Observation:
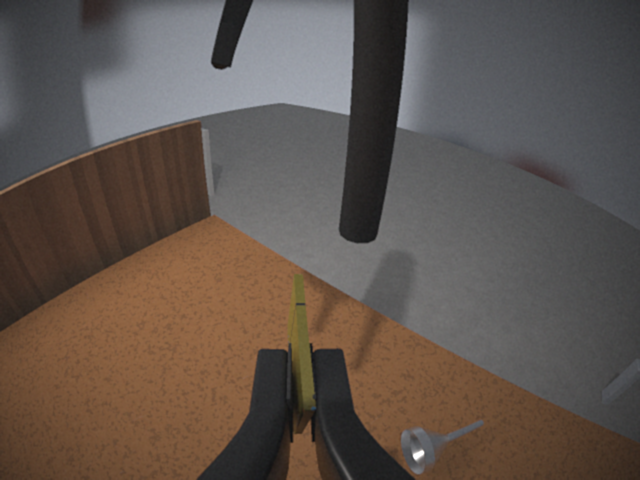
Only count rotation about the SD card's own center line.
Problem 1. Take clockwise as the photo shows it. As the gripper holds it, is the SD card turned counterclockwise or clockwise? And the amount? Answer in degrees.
6 degrees clockwise
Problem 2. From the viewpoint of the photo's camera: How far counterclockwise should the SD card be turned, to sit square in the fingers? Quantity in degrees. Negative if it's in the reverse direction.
6
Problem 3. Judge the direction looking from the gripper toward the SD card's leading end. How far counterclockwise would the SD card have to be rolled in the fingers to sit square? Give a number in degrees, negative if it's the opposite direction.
6
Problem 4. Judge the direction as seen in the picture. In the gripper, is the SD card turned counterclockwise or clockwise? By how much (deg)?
6 degrees clockwise
